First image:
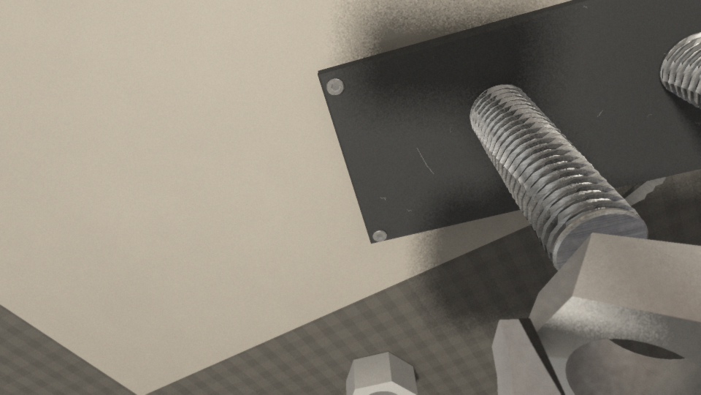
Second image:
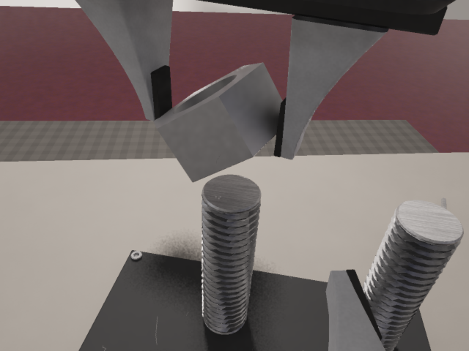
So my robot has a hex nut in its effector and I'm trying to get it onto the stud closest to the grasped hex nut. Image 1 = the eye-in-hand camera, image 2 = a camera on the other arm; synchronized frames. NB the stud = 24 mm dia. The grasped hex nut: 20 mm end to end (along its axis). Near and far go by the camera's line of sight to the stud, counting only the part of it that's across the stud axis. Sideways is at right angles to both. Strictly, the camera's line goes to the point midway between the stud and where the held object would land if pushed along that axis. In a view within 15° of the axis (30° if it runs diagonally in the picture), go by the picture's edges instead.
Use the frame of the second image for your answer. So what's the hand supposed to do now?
Swing the hex nut's tail end 32° right and 13° closer to the camera, pivoting on its leading end. Then guide it straight on.
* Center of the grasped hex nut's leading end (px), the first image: (649, 314)
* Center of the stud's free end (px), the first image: (601, 249)
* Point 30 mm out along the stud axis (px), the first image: (676, 350)
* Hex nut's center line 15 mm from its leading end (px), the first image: (642, 368)
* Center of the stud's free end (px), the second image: (231, 191)
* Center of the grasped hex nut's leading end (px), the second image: (234, 145)
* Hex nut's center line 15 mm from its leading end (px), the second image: (212, 108)
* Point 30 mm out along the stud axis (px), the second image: (235, 122)
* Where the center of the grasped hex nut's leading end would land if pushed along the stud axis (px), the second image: (231, 191)
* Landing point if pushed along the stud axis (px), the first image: (600, 249)
